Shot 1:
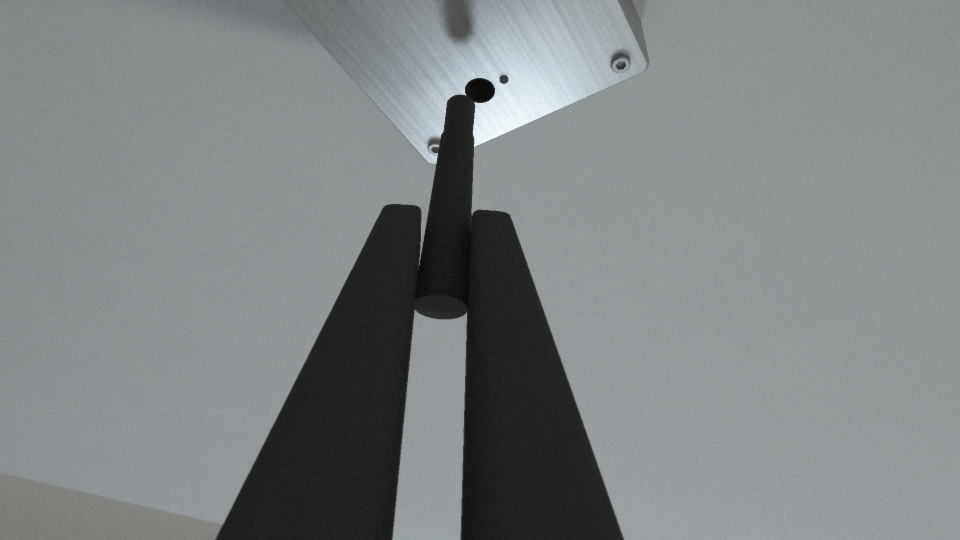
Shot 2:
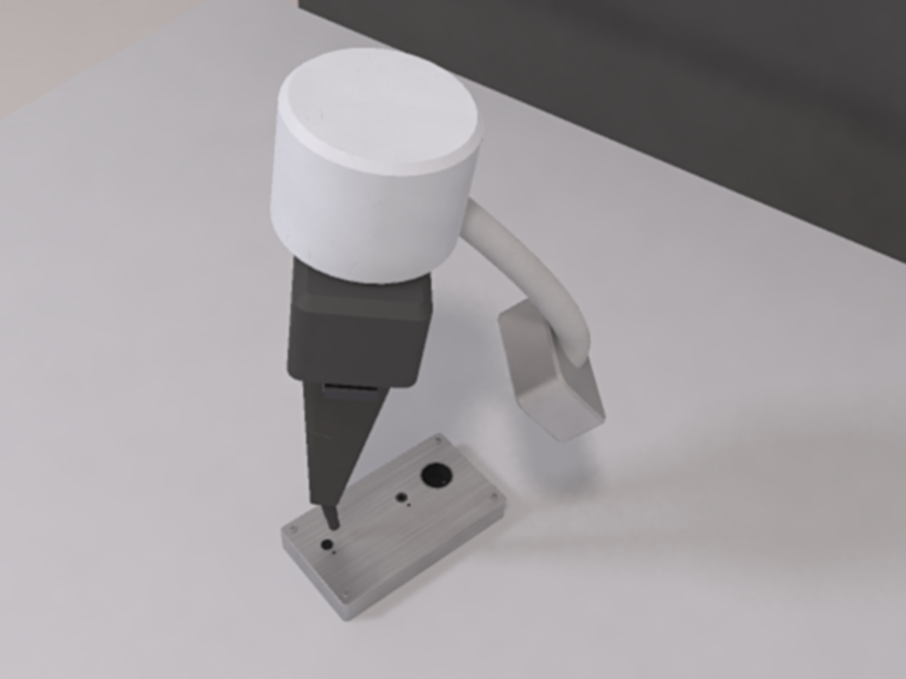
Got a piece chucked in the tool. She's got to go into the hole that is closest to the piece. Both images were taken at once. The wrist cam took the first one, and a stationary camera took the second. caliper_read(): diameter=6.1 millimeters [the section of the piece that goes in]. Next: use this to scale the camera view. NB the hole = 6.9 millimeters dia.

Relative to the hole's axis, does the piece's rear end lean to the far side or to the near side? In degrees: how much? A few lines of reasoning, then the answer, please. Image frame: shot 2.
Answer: Leading end at [334, 526]
10 mm back along its center line: [331, 514]
If it were straight, that would be at [333, 514]
The difference has a component of 0.5 px to the far side
At about 1.64 px/mm, that's 0.5 / 1.64 = 0.3 mm
Its rear end leans asin(0.3 / 10) = 2° that way, so its leading end points to the near side
Answer: far side, 2°

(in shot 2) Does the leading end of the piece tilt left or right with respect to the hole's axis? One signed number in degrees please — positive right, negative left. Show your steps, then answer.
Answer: Leading end at [334, 526]
10 mm back along its center line: [331, 514]
If it were straight, that would be at [333, 514]
The difference has a component of 2.6 px left
At about 1.99 px/mm, that's 2.6 / 1.99 = 1.3 mm
Its rear end leans asin(1.3 / 10) = 7° that way, so its leading end points right
Answer: 7

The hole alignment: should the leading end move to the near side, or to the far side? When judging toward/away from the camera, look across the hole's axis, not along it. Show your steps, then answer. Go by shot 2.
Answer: Shot 2: leading end at [334, 526], hole at [327, 544]
Shot 1: leading end at [461, 104], hole at [479, 90]
Let g be the gap along the axis, d the offset away from shot 2's camera, and s the offset to the right in shot 2
s ≈ 4.4 mm
In shot 2 it looks 8.9 mm out along the axis: 0.55 g + 0.83 d - 0.01 s = 8.9
In shot 1 it looks -3.8 mm across the axis (right is positive): -1.0 d - 0.03 s = -3.8
Solving: g = 10.7 mm, d = 3.7 mm
Answer: near side
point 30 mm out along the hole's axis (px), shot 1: [475, 185]
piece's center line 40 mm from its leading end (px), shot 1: [444, 267]
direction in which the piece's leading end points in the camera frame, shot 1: [0.06, -0.87, 0.50]
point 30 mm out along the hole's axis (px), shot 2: [324, 510]
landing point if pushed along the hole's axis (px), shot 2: [335, 537]
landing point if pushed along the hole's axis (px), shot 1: [463, 73]
